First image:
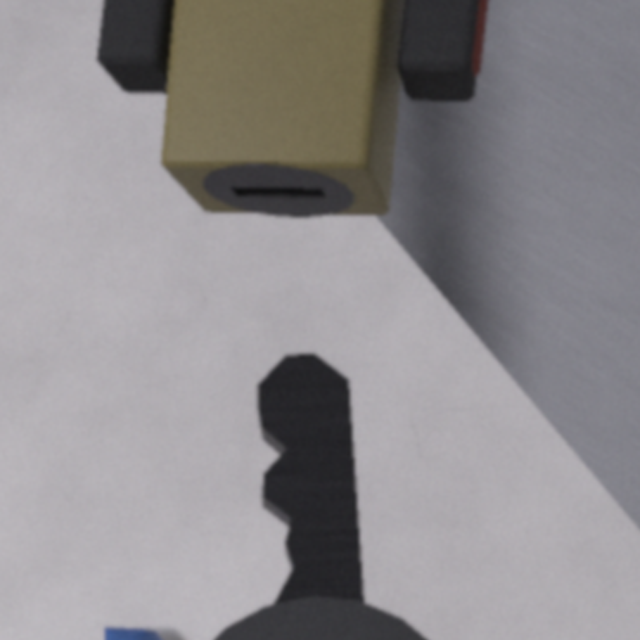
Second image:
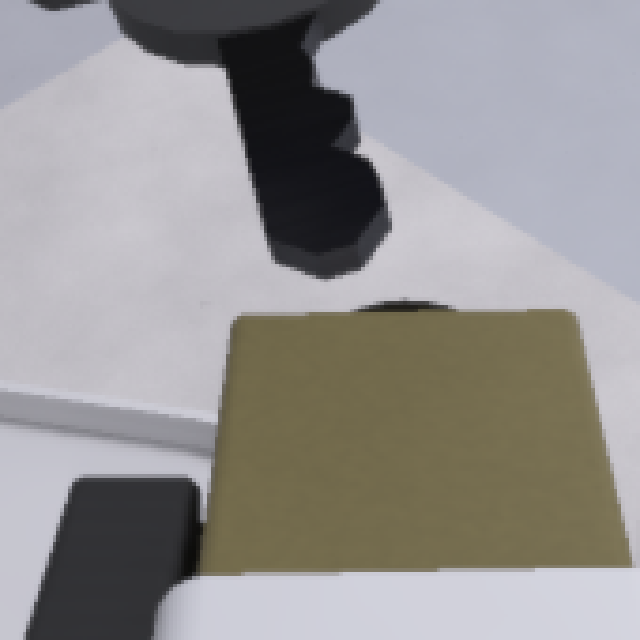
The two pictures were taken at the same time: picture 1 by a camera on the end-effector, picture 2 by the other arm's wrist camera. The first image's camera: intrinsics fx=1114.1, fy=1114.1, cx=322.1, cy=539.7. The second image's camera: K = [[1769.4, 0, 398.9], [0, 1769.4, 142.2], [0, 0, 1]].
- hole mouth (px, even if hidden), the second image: (405, 410)
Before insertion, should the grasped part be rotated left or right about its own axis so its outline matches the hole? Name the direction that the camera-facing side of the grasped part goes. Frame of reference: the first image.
left
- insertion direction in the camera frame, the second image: [0.02, 0.41, -0.91]
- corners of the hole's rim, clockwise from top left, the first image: (229, 186), (321, 187), (328, 198), (237, 196)
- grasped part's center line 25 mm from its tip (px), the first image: (313, 611)
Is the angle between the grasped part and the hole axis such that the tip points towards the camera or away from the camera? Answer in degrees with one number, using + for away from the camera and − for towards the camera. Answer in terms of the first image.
20.6
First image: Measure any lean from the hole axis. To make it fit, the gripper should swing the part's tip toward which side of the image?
Right
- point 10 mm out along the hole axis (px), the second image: (401, 325)
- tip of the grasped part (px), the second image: (340, 262)
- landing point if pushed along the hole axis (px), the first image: (316, 188)
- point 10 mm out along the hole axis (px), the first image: (269, 294)
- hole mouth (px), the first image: (278, 192)
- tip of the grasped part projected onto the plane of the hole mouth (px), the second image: (336, 395)
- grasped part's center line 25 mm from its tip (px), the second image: (275, 34)
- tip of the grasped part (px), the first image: (300, 360)
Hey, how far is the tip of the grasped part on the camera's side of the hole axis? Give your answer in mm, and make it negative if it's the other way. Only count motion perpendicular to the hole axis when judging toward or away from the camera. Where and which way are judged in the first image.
2
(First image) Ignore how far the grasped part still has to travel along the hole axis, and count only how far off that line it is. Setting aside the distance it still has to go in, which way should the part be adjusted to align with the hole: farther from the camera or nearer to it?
Farther
